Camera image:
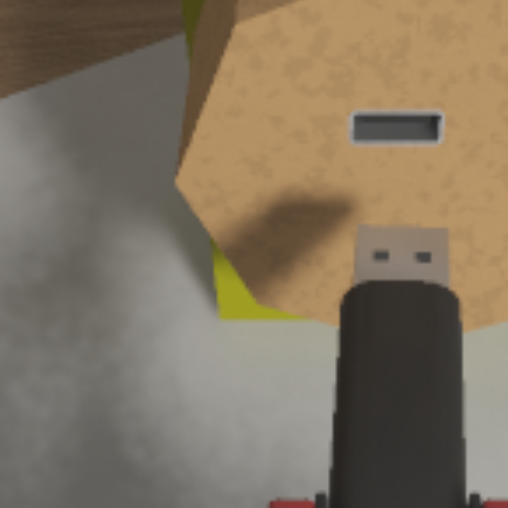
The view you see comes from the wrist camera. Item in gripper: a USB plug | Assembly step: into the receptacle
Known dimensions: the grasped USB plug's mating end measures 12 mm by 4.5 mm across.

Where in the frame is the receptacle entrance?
[396, 128]

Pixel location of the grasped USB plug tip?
[401, 237]

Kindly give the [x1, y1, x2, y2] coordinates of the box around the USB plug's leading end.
[355, 223, 449, 252]

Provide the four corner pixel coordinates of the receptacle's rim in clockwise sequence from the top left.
[353, 114], [441, 114], [438, 141], [352, 141]

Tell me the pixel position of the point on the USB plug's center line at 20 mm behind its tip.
[399, 354]

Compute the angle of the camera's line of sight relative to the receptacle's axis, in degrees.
38

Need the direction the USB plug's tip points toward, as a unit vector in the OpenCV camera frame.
[0.05, -0.79, 0.61]

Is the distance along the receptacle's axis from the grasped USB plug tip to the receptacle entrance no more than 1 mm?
No

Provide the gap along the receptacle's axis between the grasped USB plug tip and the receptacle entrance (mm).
21.3

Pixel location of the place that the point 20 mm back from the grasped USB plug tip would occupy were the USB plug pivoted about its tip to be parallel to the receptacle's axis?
[408, 355]

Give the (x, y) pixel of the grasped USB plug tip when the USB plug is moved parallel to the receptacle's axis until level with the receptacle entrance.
[395, 133]

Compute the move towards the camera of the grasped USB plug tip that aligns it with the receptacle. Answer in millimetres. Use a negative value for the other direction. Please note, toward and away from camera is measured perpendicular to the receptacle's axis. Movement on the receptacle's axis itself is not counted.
0.9

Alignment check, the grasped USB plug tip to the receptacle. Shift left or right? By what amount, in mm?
0.1 mm right

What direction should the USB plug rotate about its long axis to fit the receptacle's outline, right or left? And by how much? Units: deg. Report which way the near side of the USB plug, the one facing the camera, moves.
0 deg

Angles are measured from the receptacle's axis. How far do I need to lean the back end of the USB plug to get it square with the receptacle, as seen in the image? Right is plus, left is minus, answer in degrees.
3°

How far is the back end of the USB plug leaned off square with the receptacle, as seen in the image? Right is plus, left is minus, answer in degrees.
-3°

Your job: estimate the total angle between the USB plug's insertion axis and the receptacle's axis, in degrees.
3
